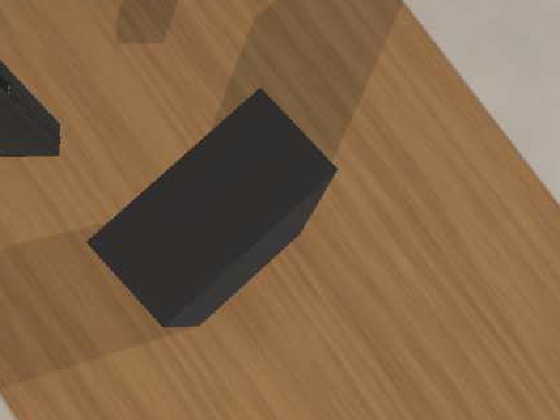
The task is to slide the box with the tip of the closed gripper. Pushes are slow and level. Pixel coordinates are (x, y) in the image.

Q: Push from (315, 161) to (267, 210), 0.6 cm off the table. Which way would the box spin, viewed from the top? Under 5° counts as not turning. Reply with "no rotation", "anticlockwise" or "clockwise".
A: no rotation
